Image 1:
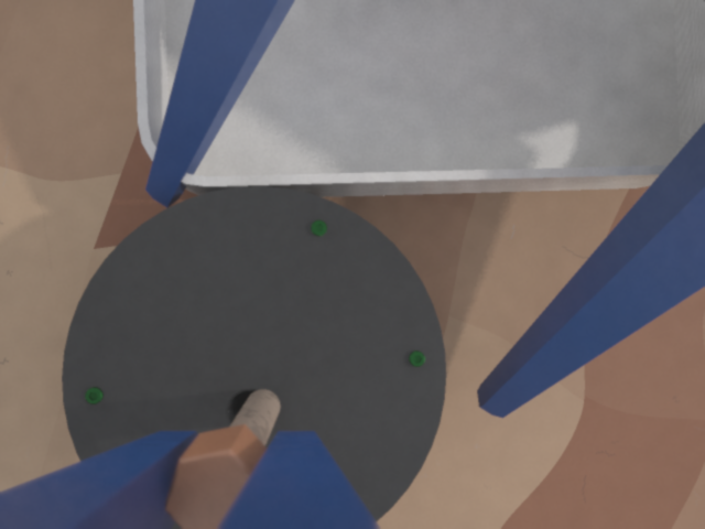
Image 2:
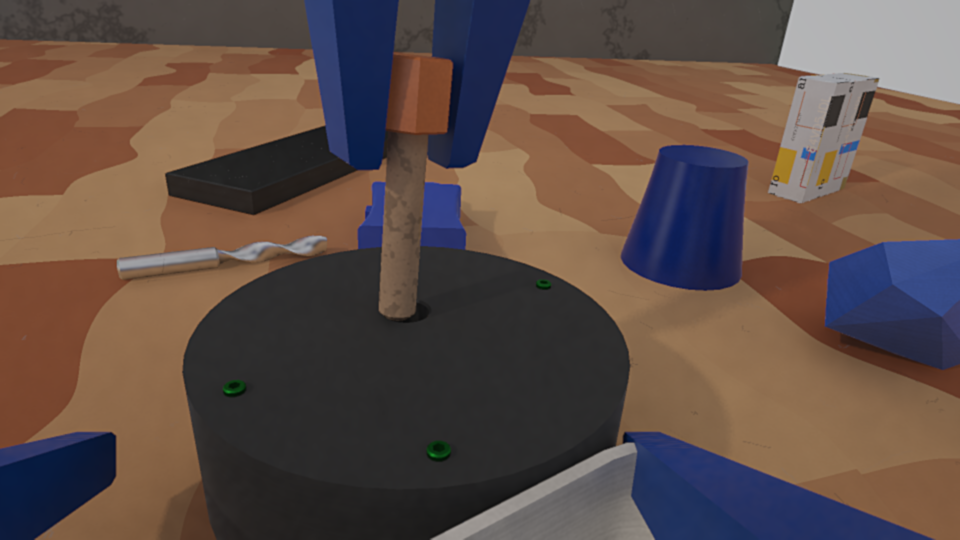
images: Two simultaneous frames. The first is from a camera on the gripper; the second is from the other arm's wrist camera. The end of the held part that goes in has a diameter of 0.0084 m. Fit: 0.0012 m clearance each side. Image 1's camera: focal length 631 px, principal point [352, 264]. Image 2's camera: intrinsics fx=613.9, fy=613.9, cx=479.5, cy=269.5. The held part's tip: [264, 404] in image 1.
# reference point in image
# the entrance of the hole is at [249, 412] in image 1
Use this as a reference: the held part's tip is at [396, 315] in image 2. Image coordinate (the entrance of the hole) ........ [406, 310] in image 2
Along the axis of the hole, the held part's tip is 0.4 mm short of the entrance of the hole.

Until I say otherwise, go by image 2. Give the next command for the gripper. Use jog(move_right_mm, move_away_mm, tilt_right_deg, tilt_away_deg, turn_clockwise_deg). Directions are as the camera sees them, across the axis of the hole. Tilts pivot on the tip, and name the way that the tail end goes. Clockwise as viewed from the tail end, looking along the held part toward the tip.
jog(2.3, 3.3, -3, -5, 0)
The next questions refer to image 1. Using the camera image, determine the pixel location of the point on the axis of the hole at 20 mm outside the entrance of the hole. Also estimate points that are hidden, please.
[243, 433]
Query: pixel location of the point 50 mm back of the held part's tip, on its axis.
[223, 482]
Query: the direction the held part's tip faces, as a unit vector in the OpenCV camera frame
[0.00, -0.04, 1.00]
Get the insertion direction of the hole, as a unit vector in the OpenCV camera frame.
[-0.09, 0.01, 1.00]
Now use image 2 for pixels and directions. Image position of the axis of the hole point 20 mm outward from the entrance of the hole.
[406, 231]
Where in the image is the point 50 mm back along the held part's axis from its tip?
[410, 92]
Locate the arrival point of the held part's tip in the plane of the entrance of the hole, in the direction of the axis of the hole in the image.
[396, 317]
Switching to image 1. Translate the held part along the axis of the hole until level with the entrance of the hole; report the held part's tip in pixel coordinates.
[264, 404]
